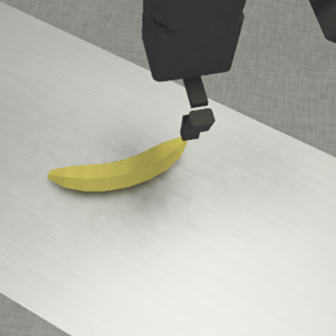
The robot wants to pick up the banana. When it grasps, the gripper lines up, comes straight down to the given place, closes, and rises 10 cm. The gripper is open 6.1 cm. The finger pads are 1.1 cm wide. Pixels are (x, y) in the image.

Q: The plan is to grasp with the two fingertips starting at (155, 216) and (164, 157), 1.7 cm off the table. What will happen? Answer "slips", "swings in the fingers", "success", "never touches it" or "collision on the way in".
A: collision on the way in
